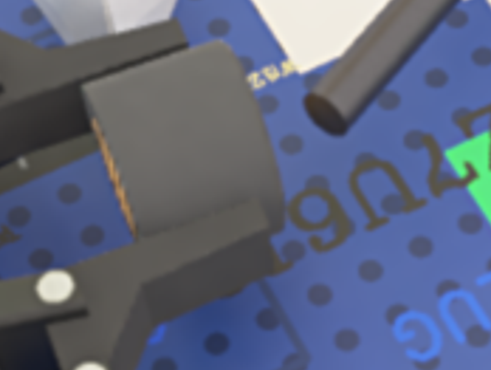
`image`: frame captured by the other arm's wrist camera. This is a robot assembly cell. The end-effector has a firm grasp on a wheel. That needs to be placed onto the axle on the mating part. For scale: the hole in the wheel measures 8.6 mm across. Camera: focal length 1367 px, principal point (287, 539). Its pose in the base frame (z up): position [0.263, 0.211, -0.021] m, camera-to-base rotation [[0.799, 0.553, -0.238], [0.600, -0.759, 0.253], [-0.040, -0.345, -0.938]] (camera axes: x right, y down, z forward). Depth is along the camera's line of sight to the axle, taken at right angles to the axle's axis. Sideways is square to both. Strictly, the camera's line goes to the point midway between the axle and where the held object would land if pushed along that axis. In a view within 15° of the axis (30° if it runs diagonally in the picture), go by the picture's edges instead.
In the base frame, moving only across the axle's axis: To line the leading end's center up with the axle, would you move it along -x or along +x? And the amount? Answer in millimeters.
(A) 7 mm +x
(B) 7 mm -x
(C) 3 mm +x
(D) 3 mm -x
A

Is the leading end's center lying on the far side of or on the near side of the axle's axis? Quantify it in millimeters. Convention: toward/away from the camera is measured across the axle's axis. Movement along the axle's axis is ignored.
Far side, 5 mm

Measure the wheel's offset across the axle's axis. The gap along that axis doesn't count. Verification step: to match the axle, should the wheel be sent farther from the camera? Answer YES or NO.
NO

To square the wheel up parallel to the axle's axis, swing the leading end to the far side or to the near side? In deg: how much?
Far side, 15.7°

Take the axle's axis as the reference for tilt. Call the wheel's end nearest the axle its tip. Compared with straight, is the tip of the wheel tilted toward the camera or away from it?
The tip is tilted 15.7° toward the camera.

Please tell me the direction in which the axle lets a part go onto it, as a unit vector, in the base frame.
[0.00, 1.00, 0.00]

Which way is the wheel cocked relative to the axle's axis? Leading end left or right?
Right

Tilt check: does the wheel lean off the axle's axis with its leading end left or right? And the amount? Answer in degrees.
Right, 28.4°

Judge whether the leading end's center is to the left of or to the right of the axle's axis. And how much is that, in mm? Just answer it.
Left, 6 mm

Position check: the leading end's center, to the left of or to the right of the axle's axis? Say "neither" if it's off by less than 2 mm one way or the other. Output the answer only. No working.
Left

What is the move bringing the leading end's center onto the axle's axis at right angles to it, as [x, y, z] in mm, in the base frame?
[7.3, 0.0, 1.9]

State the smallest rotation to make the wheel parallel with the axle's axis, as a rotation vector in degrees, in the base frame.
[0, 0, 32]
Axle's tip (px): (324, 115)
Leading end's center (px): (253, 136)
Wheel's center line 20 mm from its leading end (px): (126, 181)
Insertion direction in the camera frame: [0.60, -0.76, 0.25]
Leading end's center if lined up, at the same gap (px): (292, 152)
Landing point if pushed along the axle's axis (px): (286, 100)
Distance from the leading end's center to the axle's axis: 7 mm
